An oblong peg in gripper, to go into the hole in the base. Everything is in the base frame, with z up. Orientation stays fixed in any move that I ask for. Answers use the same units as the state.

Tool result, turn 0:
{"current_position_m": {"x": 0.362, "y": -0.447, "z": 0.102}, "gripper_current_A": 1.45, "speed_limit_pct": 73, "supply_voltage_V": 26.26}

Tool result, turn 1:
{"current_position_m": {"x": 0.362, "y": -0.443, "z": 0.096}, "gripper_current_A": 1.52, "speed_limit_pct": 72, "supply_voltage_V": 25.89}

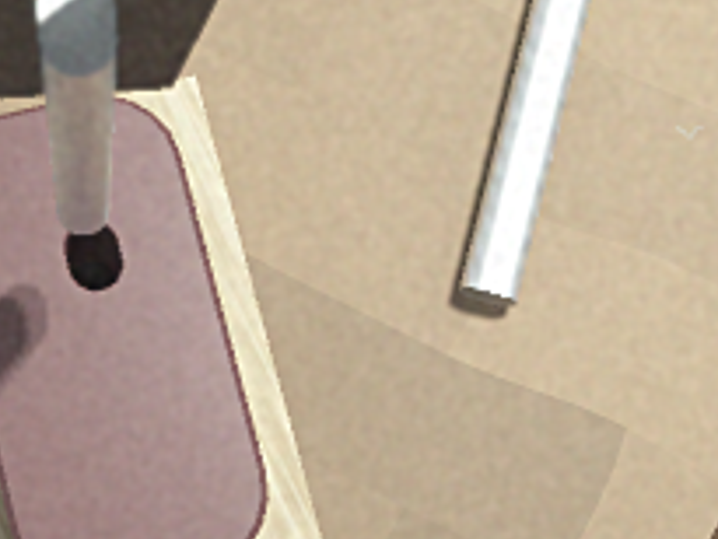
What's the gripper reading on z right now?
0.096
